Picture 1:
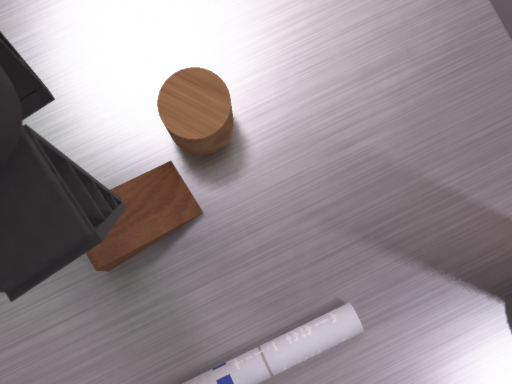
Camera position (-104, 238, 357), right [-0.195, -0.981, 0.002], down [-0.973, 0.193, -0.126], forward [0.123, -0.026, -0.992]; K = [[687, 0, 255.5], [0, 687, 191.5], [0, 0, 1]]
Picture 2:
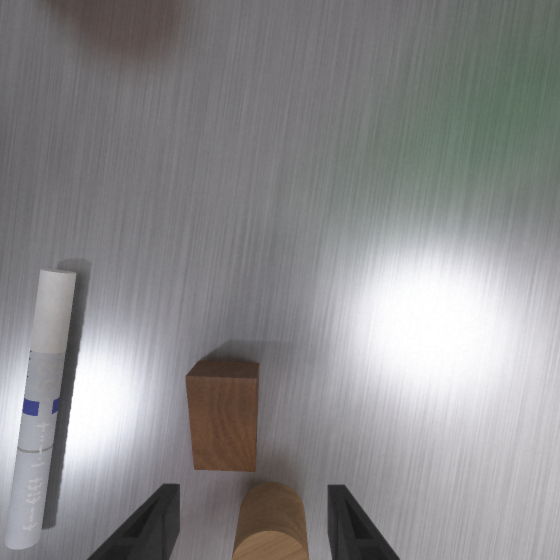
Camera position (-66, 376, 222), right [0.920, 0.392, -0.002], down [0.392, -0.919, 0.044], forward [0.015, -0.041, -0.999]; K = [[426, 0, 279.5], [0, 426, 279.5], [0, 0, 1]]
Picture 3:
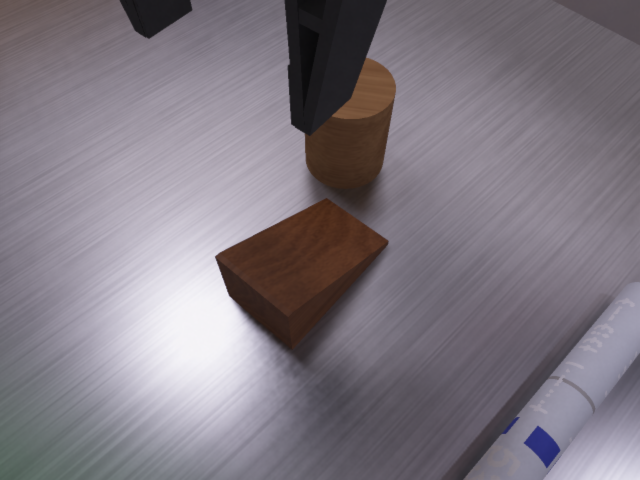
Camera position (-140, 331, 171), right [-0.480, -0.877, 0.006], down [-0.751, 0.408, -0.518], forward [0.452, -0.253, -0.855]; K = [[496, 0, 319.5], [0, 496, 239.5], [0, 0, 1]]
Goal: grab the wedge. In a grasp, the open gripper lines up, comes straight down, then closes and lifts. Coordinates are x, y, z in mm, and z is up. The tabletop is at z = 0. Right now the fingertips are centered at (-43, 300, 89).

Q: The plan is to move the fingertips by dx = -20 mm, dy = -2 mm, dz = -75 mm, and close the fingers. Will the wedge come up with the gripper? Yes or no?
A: Yes

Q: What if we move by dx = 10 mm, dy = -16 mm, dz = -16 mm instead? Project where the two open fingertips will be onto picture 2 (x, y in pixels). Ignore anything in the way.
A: (200, 532) and (331, 533)

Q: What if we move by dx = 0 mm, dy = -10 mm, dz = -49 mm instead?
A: (197, 463) and (305, 463)

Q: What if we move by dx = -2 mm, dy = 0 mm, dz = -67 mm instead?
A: (209, 424) and (307, 424)

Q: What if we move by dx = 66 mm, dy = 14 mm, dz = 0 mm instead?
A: (387, 547) and (534, 548)
